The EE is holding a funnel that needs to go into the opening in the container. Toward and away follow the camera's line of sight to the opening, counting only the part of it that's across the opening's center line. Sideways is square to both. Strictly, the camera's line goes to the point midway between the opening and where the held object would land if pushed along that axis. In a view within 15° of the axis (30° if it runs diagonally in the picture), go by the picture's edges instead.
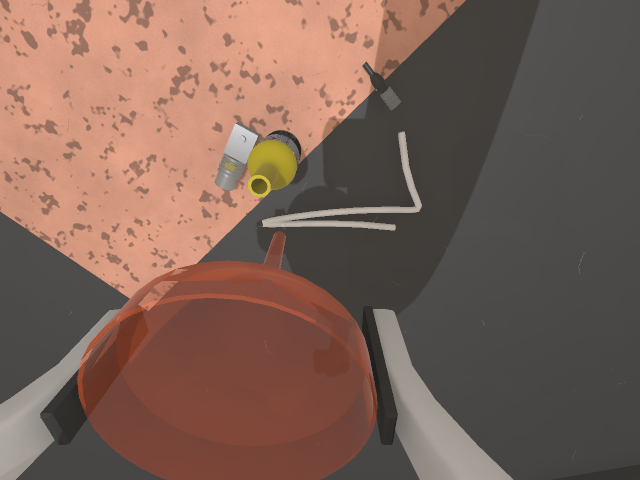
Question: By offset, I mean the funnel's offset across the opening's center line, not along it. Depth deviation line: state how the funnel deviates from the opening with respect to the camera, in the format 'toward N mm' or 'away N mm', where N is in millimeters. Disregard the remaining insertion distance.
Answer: away 7.4 mm
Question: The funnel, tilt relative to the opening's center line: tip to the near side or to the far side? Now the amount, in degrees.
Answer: 0.4° to the far side
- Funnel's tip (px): (279,236)
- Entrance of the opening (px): (259,186)
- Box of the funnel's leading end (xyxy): [273, 231, 285, 242]
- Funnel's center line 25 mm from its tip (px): (271,267)
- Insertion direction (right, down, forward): [0.00, -0.44, 0.90]
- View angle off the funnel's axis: 25.8°
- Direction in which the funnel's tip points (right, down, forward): [0.00, -0.43, 0.90]
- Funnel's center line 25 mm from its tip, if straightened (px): (271,267)
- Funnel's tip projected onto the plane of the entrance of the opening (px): (286,213)
